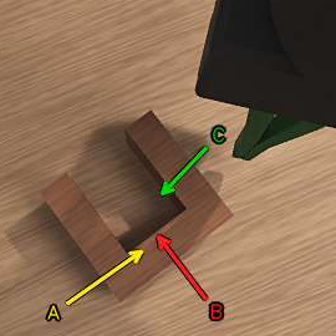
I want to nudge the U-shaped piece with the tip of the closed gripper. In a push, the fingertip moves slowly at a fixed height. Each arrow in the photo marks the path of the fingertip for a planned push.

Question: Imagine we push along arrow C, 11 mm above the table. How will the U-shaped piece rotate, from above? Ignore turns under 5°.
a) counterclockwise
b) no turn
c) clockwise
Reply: b
